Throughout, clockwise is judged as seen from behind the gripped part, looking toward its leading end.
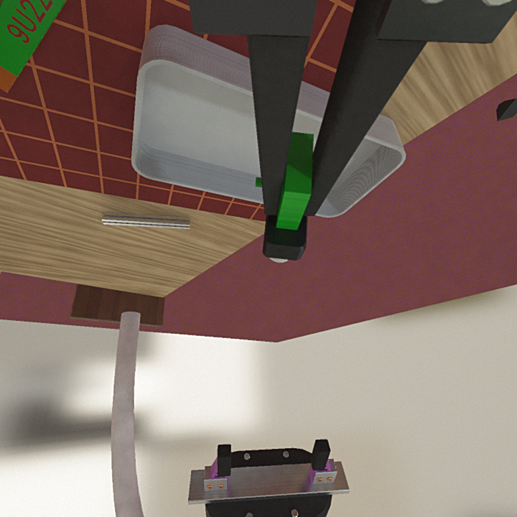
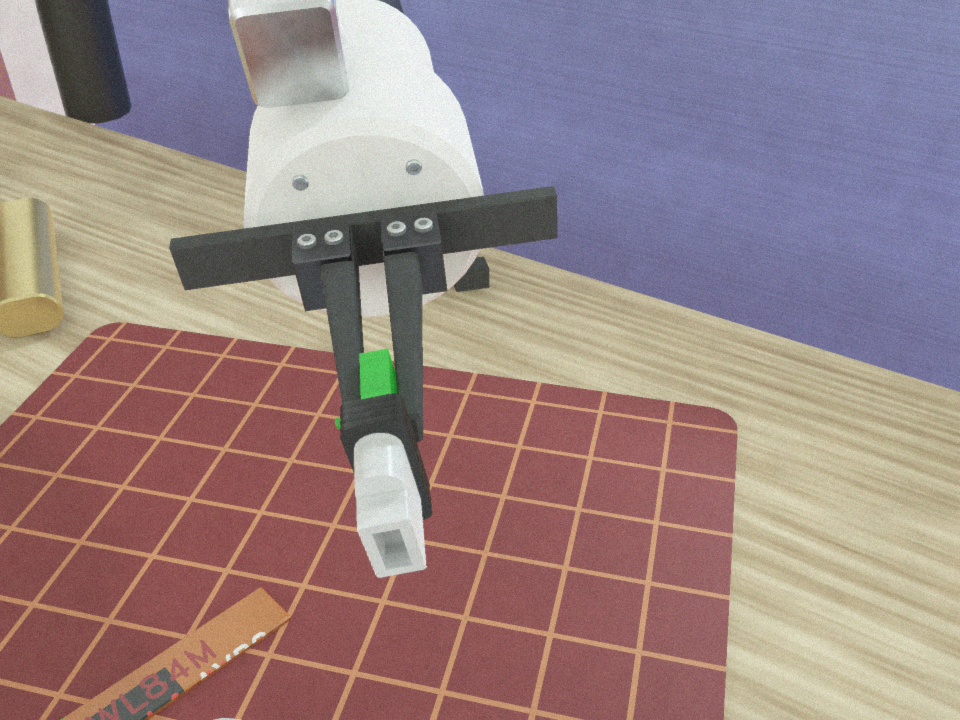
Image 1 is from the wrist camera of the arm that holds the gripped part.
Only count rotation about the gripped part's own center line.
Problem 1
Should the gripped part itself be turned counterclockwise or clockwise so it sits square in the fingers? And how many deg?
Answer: counterclockwise, 5°
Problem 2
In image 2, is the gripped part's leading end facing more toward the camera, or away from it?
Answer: toward
